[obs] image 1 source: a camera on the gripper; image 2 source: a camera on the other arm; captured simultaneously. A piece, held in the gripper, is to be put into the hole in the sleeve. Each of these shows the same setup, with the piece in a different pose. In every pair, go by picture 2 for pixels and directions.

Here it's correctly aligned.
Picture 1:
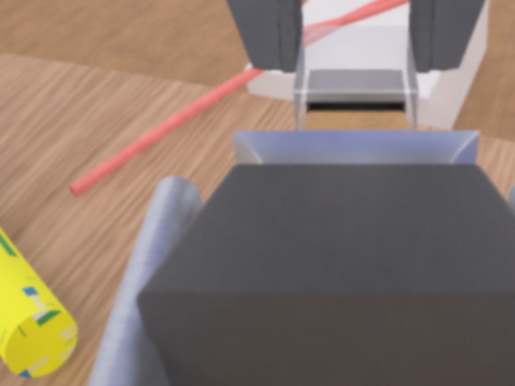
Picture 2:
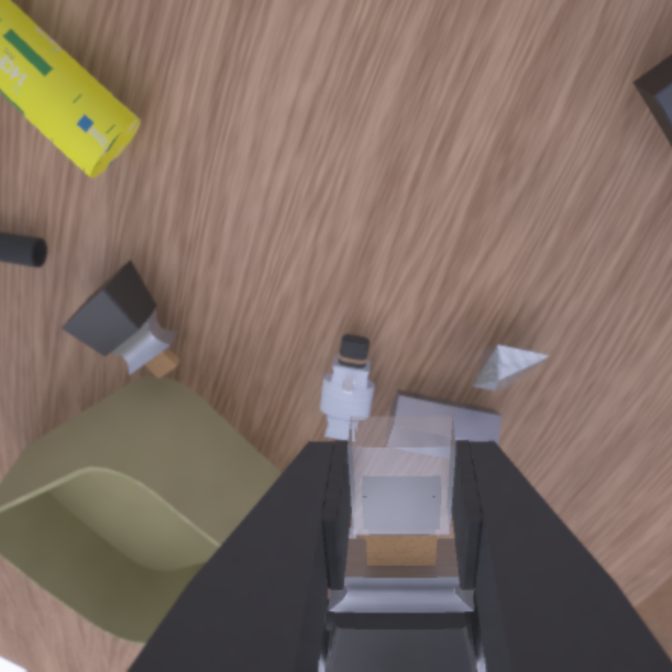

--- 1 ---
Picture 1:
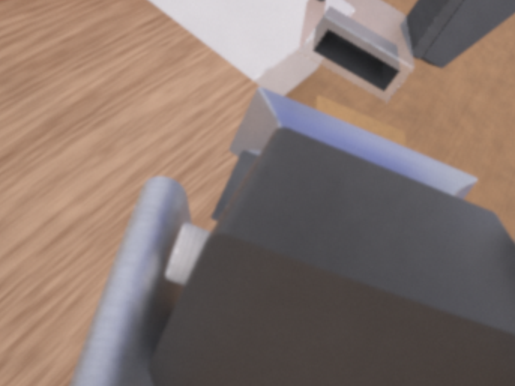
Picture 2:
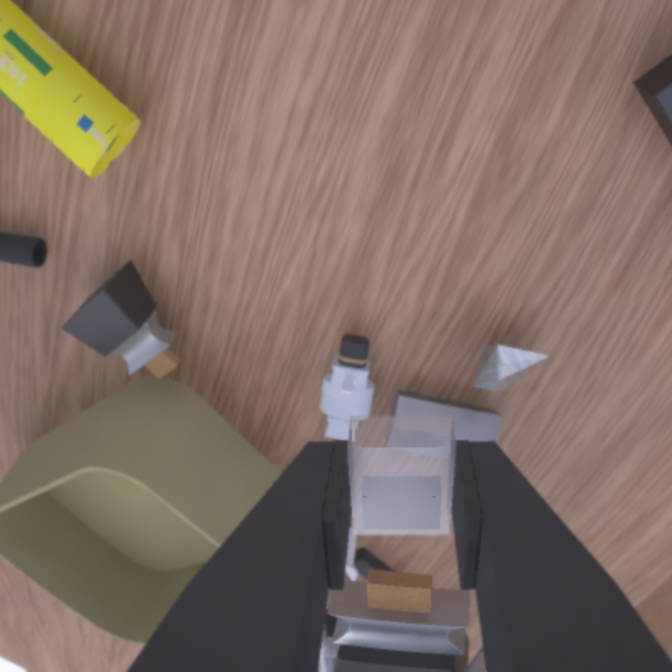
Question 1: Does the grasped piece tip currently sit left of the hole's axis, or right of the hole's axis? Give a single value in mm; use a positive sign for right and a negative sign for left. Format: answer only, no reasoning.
-0.3
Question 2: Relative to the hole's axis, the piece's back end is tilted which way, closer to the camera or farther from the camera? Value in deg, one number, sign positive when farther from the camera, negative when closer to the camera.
0.0
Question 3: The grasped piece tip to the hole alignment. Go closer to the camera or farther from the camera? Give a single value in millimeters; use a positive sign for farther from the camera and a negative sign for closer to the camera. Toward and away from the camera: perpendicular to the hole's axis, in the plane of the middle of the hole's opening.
-0.1
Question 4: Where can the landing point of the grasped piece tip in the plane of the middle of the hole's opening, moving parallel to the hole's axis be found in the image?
[399, 519]

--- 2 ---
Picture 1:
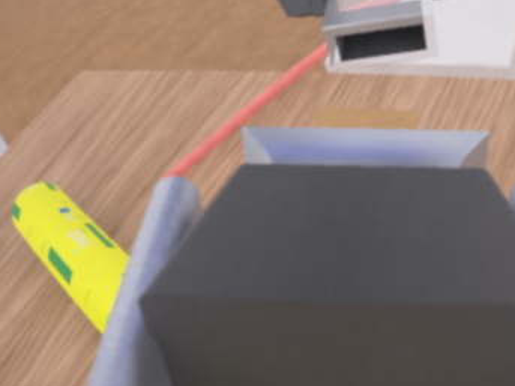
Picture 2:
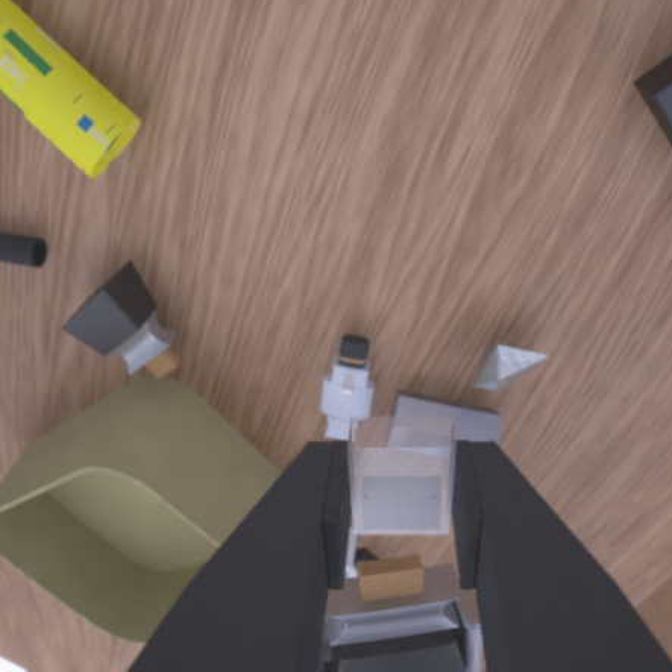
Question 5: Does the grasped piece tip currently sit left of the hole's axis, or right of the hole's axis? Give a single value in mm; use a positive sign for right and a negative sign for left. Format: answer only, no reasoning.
-2.5
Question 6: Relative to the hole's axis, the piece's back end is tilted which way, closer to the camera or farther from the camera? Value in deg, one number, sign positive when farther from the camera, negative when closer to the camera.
0.3
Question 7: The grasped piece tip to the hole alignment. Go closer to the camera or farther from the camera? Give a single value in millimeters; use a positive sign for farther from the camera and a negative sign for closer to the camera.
-2.9
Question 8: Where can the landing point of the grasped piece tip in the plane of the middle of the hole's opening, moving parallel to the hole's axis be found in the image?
[389, 510]

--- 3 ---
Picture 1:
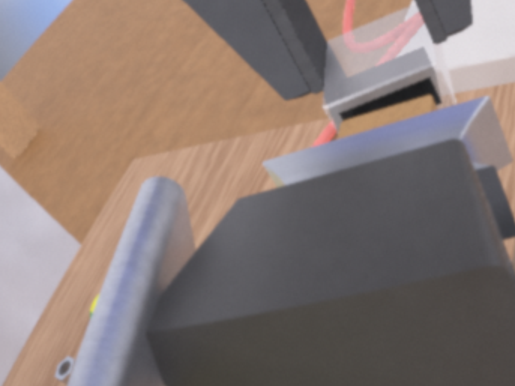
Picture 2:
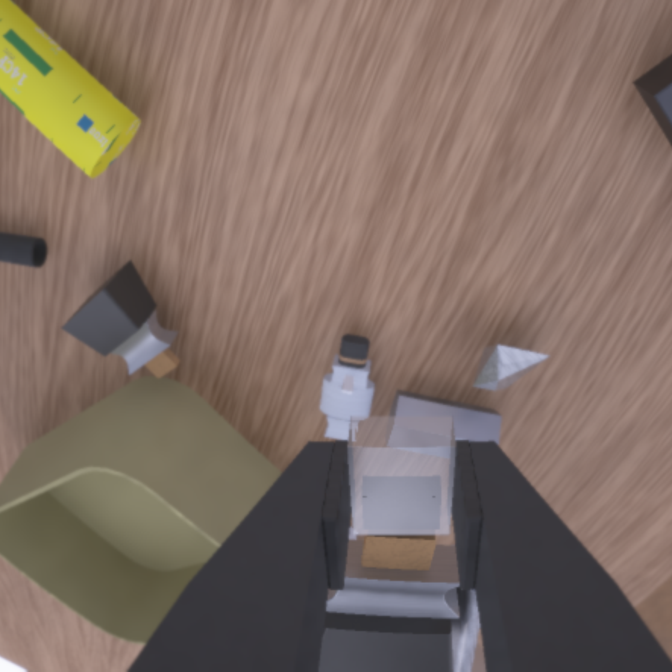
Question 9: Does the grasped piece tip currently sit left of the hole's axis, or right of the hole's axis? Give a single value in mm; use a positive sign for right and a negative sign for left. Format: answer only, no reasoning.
0.0
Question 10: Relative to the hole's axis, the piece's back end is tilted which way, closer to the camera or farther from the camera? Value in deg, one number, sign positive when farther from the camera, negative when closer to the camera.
-0.8
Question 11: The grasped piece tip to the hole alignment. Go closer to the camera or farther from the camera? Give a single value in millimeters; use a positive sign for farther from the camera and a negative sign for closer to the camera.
0.1
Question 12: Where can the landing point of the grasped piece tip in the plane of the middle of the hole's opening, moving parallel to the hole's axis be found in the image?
[401, 520]
